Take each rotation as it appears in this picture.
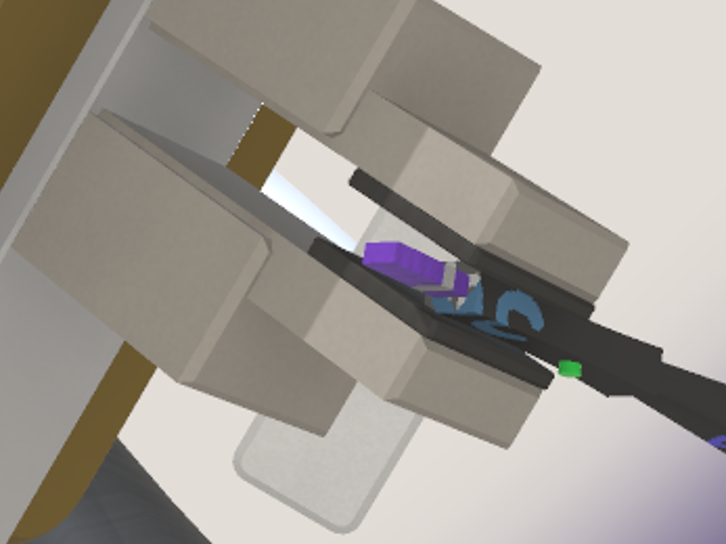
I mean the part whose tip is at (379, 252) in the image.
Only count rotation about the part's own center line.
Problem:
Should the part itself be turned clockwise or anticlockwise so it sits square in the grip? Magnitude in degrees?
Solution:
28.5 degrees clockwise
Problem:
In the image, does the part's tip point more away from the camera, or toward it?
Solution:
Toward
